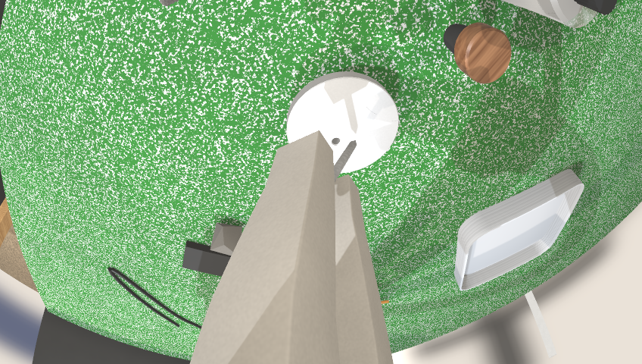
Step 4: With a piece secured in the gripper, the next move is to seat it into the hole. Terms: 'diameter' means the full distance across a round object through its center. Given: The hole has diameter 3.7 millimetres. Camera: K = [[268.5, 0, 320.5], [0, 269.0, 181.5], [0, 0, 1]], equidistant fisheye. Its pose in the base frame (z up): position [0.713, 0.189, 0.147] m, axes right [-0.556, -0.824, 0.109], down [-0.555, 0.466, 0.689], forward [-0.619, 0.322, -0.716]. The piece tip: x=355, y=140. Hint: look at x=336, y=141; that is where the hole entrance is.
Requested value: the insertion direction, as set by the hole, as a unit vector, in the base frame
[0.00, 0.00, -1.00]

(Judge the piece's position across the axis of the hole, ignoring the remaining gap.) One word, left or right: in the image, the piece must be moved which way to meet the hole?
left

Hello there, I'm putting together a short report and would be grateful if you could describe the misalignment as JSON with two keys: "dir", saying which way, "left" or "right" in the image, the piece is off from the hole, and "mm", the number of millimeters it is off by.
{"dir": "right", "mm": 8.5}

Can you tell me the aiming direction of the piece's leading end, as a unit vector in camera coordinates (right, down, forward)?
[0.32, -0.46, 0.83]

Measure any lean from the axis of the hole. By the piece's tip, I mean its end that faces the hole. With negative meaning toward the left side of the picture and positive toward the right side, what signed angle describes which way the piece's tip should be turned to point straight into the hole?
-19°

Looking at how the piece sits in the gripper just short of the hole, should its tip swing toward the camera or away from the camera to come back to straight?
Its tip should swing 22° toward the camera.

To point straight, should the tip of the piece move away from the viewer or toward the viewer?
toward

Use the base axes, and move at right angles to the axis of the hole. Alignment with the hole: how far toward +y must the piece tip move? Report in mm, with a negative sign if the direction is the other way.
8.0

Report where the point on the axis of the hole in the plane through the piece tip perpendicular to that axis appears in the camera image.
x=337, y=145

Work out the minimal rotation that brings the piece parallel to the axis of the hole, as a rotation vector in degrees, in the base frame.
[13, -26, 0]

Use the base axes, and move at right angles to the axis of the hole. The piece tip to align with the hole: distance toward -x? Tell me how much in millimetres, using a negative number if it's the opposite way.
-2.8

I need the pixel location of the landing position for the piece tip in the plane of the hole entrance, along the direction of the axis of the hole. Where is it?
x=353, y=136

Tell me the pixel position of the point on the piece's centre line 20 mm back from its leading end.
x=344, y=157

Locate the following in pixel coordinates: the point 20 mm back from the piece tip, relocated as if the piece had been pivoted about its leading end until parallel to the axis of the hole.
x=365, y=169

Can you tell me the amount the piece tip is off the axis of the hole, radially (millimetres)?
8.5
